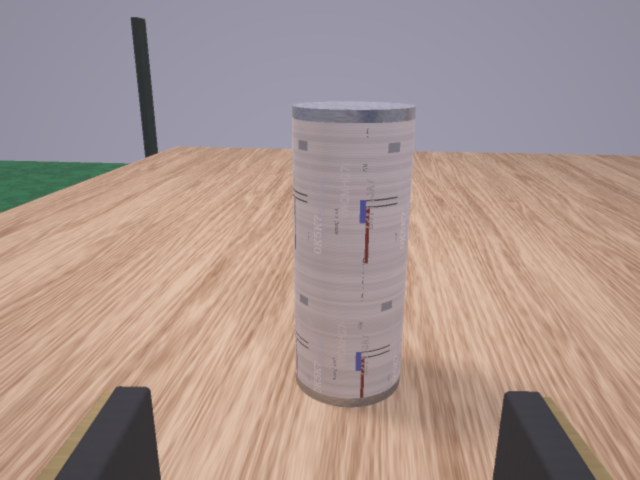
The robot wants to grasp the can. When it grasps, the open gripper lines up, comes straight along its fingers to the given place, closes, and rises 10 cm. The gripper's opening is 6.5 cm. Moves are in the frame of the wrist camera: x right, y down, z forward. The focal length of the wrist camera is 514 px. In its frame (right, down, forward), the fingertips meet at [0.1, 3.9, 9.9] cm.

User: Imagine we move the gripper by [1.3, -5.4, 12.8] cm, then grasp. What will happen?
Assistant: It's held firmly, and lifts cleanly.

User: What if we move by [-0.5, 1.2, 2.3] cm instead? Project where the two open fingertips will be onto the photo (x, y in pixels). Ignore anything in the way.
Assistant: [165, 454] and [439, 458]
